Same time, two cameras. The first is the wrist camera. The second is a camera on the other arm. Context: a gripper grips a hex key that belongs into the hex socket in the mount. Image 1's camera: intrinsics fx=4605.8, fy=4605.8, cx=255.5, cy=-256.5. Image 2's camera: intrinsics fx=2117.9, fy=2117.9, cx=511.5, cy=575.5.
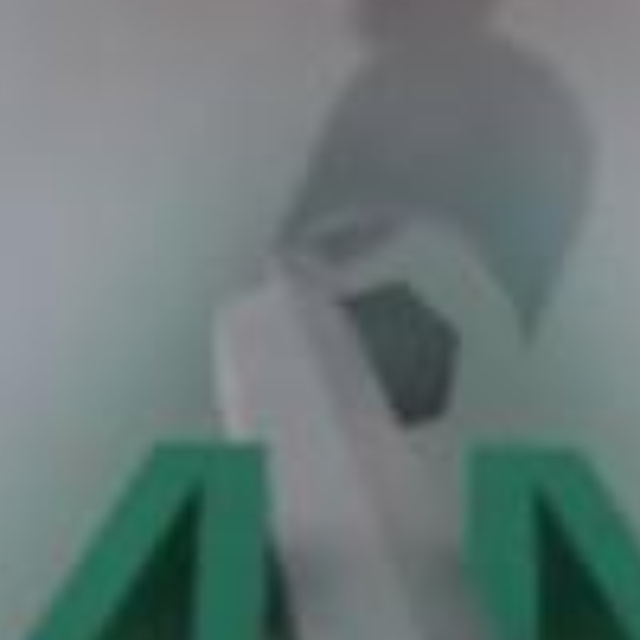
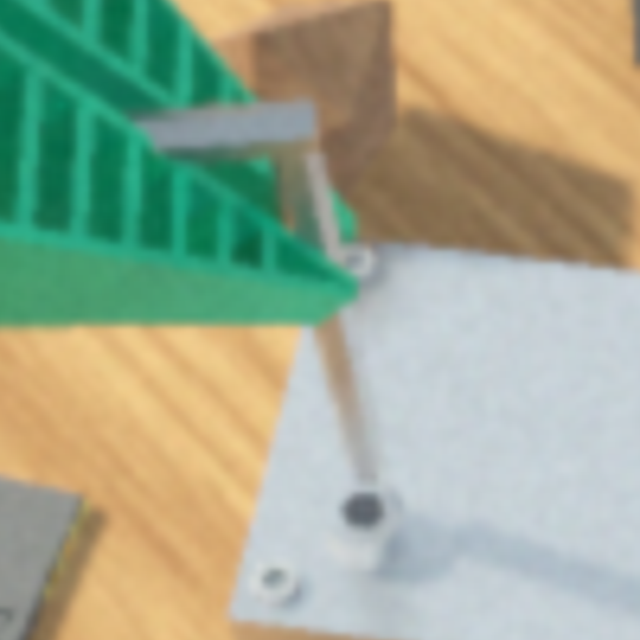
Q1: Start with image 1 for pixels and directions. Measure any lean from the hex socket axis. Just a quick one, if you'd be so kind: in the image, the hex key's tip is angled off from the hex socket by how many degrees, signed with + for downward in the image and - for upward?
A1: -2°
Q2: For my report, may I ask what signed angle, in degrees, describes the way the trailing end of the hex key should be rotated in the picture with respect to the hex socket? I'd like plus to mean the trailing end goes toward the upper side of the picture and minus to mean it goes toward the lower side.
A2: +2°
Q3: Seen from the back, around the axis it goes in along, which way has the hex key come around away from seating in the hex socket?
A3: Counterclockwise
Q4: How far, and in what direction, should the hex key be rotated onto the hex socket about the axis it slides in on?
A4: 12 degrees clockwise
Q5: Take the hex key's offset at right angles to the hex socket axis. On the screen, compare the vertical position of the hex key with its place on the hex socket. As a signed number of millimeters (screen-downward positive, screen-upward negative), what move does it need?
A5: +1.1 mm
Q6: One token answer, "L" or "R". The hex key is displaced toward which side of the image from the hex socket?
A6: L
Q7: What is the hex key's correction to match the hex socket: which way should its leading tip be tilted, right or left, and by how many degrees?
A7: Right, 4 degrees
